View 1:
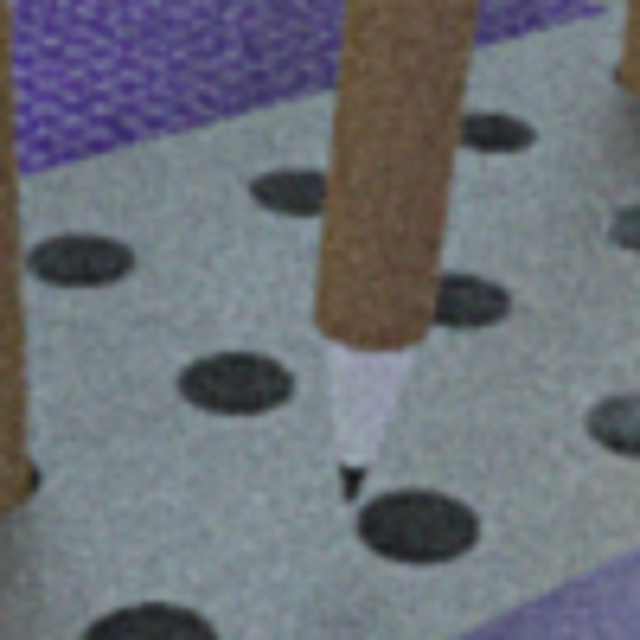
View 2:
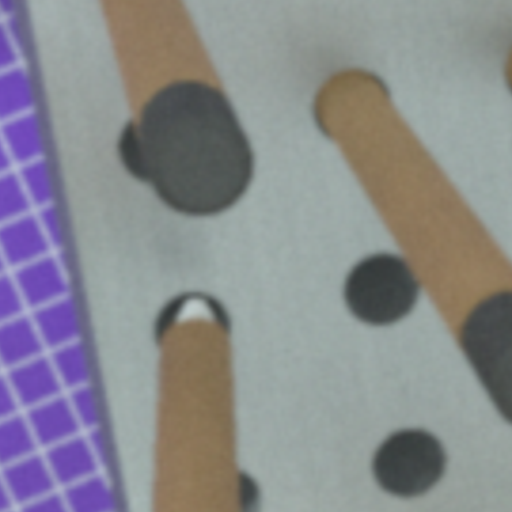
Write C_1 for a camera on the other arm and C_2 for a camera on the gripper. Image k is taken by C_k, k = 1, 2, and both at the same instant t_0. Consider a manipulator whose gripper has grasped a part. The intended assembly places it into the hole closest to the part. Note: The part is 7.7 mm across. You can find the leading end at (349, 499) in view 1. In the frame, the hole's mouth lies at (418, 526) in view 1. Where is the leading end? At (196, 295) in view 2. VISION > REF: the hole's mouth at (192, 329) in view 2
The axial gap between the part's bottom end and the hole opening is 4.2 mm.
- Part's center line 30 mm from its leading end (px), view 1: (396, 134)
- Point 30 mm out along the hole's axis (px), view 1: (444, 152)
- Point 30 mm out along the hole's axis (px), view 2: (224, 441)
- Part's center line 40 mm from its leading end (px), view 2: (195, 454)
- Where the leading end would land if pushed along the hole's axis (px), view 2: (192, 282)
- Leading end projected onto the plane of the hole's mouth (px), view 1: (346, 548)
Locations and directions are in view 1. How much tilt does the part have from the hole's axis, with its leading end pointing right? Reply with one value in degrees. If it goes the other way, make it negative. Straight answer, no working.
-3
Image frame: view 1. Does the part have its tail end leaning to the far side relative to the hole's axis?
No
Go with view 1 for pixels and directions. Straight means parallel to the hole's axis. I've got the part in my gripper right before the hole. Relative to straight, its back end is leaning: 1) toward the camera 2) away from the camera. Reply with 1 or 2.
1
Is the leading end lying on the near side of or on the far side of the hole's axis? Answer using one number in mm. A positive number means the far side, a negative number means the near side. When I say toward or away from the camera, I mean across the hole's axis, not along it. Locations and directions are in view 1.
-2.9
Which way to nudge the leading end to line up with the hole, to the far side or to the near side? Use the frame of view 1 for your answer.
Far side
